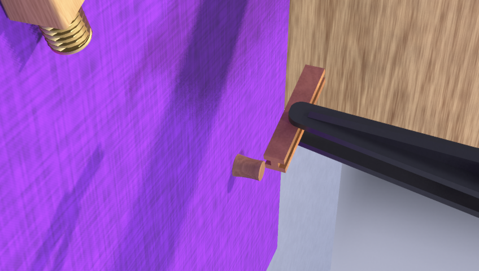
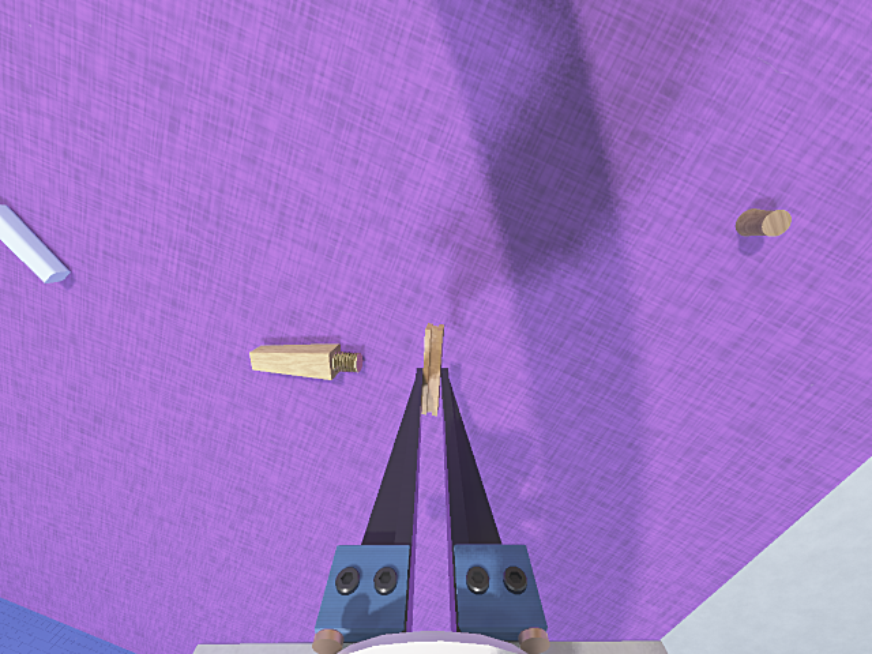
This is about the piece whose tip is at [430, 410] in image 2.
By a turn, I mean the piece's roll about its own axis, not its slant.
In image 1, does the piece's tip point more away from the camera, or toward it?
toward
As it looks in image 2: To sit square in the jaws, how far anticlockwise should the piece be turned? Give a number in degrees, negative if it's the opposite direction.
8
